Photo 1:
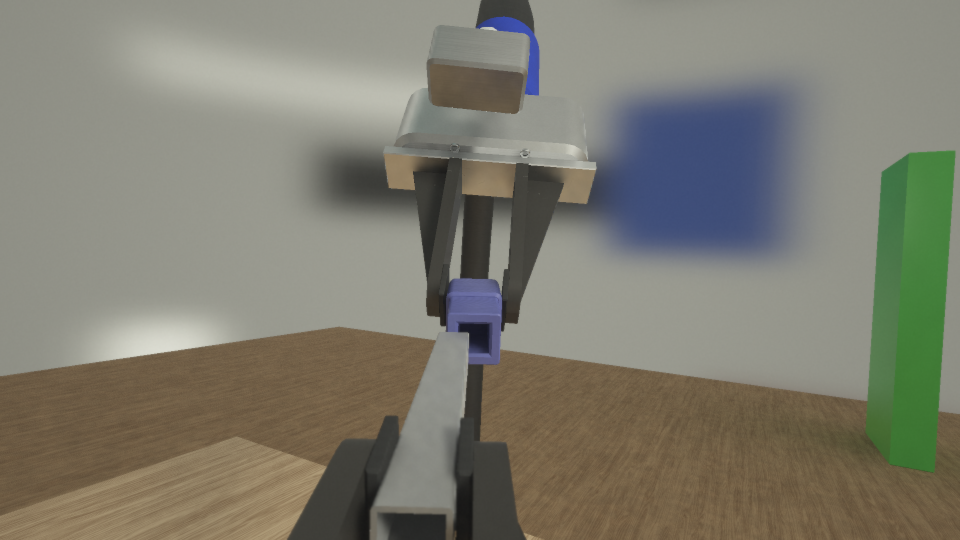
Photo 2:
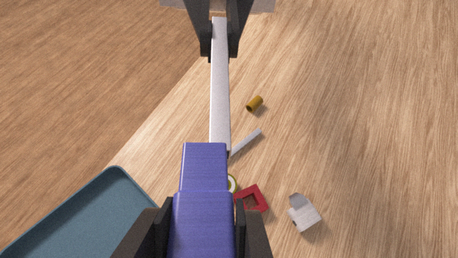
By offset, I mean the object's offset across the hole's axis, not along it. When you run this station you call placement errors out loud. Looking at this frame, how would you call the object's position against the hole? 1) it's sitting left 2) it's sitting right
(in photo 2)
2

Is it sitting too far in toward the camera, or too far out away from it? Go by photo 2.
Too far out away from it

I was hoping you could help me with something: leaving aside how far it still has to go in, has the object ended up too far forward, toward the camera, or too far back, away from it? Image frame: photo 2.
back

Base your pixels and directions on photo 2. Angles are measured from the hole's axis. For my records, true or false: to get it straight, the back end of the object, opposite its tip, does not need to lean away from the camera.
False

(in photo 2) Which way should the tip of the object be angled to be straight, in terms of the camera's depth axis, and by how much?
Toward the camera, 7°
